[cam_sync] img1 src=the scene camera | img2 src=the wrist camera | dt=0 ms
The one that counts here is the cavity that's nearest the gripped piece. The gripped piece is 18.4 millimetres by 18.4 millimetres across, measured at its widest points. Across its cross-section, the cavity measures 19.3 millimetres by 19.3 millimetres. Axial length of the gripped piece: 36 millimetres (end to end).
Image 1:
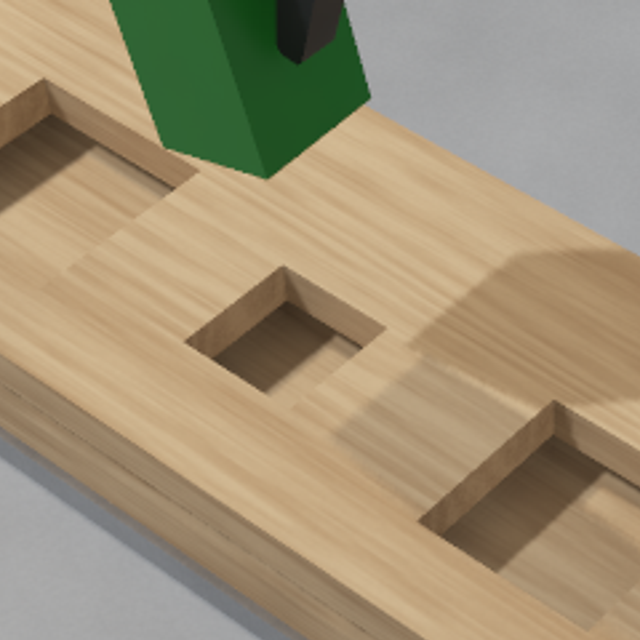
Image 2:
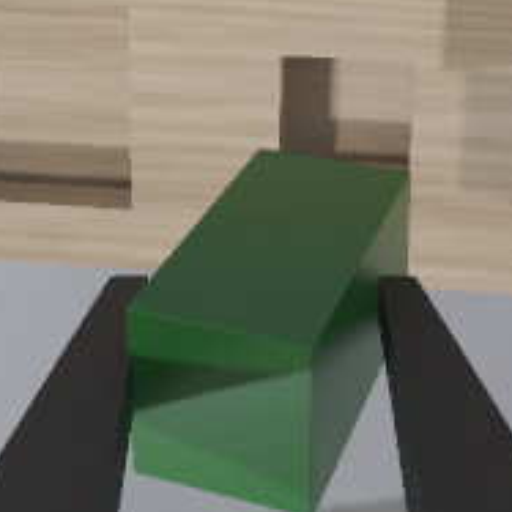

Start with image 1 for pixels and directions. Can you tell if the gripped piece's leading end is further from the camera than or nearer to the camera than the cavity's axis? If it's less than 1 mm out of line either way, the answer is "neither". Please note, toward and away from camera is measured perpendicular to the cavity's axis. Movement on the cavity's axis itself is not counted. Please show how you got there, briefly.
Image 1: tip at (267, 124), cavity at (285, 334)
Image 2: tip at (333, 229), cavity at (345, 120)
Let g be the gap along the axis, d the offset away from image 1's camera, and s the offset to the right in image 1
s ≈ 0.7 mm
In image 1 it looks 25.1 mm out along the axis: 0.72 g + 0.7 d = 25.1
In image 2 it looks 12.9 mm out along the axis: 0.4 g - 0.57 d - 0.72 s = 12.9
Solving: g = 34.3 mm, d = 0.6 mm
Answer: neither

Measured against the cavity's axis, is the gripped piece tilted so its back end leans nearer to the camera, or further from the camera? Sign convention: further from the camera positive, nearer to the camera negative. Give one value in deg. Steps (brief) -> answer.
If it were straight, the gripped piece would be seen about 51° from end-on
It's seen about 61° from end-on
Its back end leans 61 - 51 = 10° further from the camera, so its tip points nearer to the camera
Answer: 10

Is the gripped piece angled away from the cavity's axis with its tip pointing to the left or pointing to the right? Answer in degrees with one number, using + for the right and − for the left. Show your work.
Tip at (267, 124)
10 mm back along its center line: (243, 51)
If it were straight, that would be at (259, 56)
The difference has a component of 15.5 px to the left
At about 8.57 px/mm, that's 15.5 / 8.57 = 1.8 mm
Its back end leans asin(1.8 / 10) = 10° that way, so its tip points to the right
Answer: 10
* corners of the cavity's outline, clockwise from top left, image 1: (182, 341), (282, 264), (388, 327), (288, 409)
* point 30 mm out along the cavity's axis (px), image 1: (265, 157)
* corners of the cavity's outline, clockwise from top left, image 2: (280, 55), (415, 61), (409, 184), (278, 177)
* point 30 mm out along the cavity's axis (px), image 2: (335, 218)
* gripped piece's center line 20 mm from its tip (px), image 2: (277, 319)
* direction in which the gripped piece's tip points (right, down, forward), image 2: [0.35, -0.27, 0.90]
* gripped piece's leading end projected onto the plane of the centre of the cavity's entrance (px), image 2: (345, 114)
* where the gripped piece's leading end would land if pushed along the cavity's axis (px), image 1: (290, 330)

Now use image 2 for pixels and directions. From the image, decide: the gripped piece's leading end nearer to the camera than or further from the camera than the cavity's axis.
nearer

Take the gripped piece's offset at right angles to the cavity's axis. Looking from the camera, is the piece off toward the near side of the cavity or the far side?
Near side
